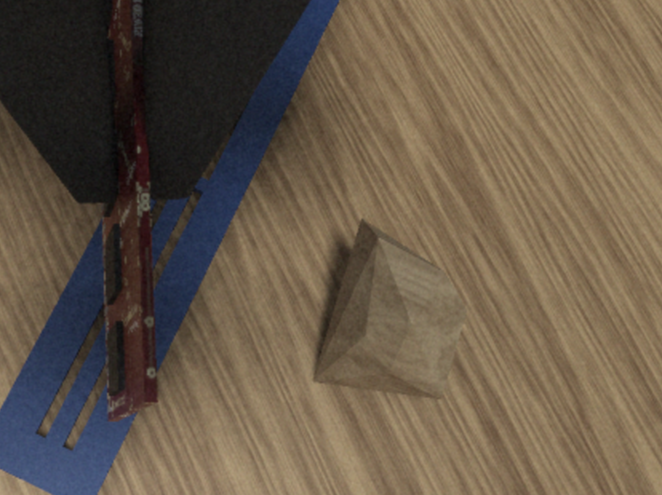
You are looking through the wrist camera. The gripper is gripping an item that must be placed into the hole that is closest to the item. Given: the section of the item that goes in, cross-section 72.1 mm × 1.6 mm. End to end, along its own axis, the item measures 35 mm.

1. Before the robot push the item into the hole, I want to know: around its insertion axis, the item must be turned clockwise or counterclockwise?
Clockwise
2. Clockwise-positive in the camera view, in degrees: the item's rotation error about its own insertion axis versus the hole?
-28°
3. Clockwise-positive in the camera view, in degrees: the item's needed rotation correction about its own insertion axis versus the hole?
28°
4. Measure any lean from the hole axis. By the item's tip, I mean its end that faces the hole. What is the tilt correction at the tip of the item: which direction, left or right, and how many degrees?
Right, 8°
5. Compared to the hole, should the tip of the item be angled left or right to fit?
Right.
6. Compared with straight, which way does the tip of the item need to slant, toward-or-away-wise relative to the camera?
Toward the camera
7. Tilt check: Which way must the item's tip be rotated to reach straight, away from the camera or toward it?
The tip must be rotated 6° toward the camera.
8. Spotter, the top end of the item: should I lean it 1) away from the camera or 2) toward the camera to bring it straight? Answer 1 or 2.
1
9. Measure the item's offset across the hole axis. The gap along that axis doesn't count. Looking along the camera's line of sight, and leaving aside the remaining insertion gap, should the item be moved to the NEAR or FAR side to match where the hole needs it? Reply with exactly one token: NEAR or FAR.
FAR
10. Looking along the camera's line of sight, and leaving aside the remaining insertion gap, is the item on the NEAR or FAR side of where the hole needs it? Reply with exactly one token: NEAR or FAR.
NEAR
